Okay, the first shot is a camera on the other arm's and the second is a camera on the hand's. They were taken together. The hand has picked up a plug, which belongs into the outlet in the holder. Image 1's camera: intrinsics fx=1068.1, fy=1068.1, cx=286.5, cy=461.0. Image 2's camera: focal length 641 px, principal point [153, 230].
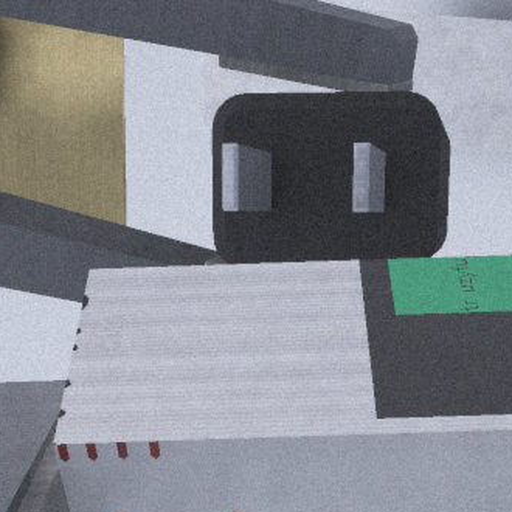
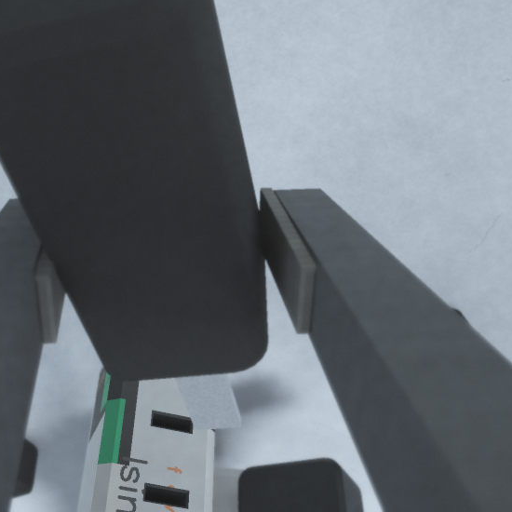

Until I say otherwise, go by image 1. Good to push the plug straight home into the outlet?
No. Tilt the plug's rear end 10 deg to the left and 31 deg nearer to the camera, pivoting on its leading end. Move the plug 0.2 cm to the left and 0.1 cm further from the camera. Then guide it straight in.
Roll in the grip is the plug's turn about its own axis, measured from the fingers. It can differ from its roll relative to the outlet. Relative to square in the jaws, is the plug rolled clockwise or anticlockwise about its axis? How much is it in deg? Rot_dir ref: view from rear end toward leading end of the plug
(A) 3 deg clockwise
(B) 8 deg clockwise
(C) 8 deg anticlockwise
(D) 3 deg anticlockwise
B
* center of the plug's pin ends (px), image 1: [294, 177]
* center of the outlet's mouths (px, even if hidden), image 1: [269, 341]
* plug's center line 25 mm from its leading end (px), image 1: [329, 184]
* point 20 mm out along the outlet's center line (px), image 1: [268, 208]
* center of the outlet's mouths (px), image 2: [169, 457]
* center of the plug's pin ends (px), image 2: [220, 386]
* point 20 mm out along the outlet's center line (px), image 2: [205, 414]
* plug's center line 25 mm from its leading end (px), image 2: [178, 263]
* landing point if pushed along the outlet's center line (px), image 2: [173, 443]
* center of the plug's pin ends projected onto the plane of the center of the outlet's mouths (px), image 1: [300, 335]
